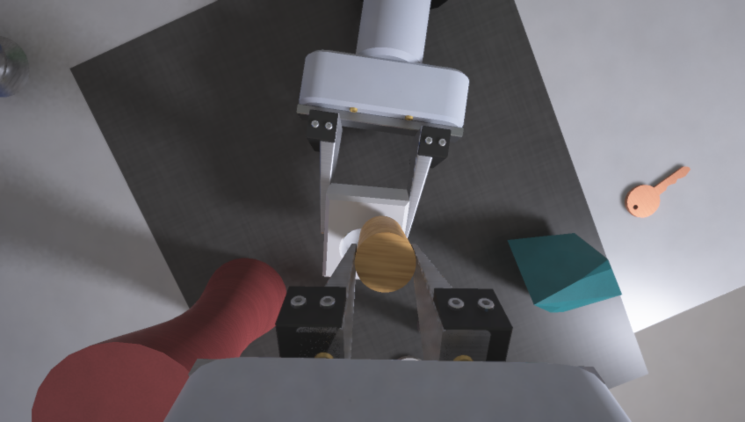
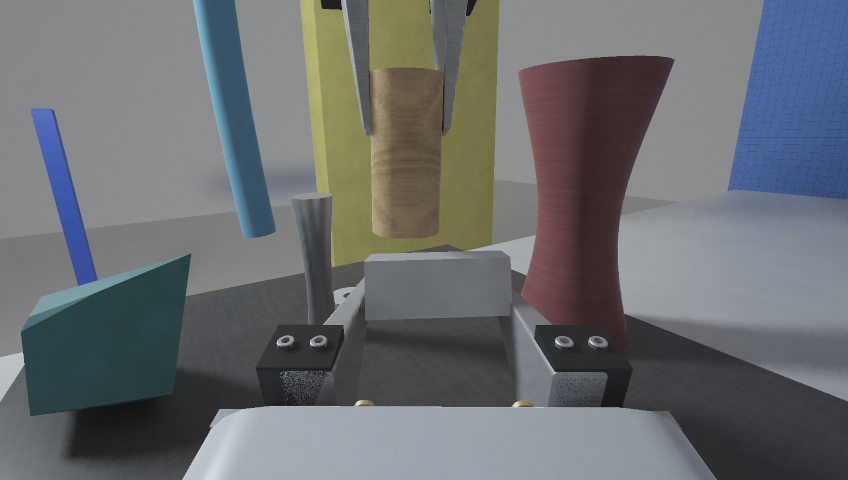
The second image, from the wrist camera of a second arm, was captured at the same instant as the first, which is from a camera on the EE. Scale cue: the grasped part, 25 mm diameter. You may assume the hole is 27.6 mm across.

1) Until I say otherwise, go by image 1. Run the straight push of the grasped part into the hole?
No. Tilt the grasped part's tail end 17° away from the viewer, pivoting on its tip. Shift the grasped part 10.3 mm to the left and 12.7 mm away from the viewer. Then guide it straight in.
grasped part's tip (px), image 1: (381, 237)
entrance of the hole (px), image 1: (363, 249)
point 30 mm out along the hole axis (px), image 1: (362, 278)
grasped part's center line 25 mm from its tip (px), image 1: (383, 247)
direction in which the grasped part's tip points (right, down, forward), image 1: [0.03, -0.11, 0.99]
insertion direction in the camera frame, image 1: [0.03, -0.40, 0.91]
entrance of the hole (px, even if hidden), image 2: (428, 252)
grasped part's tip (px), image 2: (405, 230)
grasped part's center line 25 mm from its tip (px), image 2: (406, 162)
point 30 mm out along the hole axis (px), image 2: (426, 180)
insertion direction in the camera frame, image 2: [0.03, 1.00, -0.04]
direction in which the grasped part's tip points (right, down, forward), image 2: [-0.01, 0.97, 0.26]
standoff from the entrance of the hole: 8.5 mm
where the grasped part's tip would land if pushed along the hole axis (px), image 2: (406, 253)
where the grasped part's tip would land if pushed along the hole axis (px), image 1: (381, 230)
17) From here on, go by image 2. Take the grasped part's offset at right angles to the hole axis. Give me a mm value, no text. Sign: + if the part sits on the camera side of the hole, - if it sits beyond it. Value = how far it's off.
14.0
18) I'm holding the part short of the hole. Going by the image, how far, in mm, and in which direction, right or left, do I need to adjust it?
8.5 mm, right
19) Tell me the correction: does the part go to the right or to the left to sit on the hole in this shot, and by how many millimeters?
To the right, 8.5 millimeters
